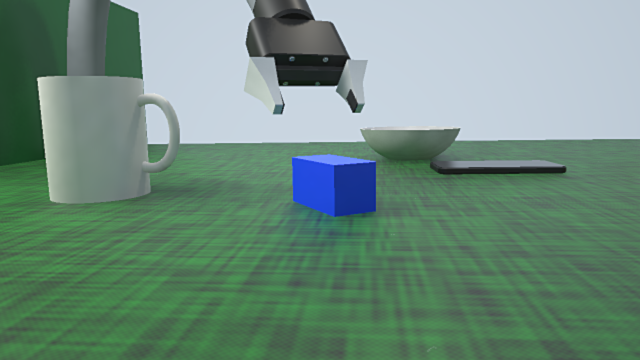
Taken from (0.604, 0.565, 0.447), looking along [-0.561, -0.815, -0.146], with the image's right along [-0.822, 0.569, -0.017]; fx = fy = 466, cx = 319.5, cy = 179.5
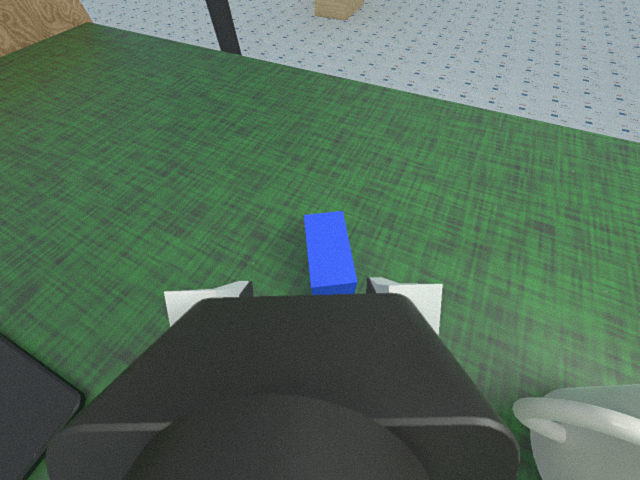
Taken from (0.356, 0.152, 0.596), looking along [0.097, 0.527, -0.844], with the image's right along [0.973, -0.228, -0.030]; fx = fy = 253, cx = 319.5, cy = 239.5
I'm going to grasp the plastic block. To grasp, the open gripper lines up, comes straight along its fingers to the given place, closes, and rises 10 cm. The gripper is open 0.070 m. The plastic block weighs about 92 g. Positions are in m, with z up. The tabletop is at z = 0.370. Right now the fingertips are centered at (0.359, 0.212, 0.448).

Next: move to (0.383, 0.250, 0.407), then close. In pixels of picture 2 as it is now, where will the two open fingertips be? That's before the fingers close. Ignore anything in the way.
(289, 259) and (372, 257)

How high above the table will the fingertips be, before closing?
0.037 m

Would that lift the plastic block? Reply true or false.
true

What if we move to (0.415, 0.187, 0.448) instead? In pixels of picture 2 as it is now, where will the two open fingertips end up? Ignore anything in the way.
(351, 307) and (471, 304)

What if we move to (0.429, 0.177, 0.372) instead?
(364, 343) and (449, 340)
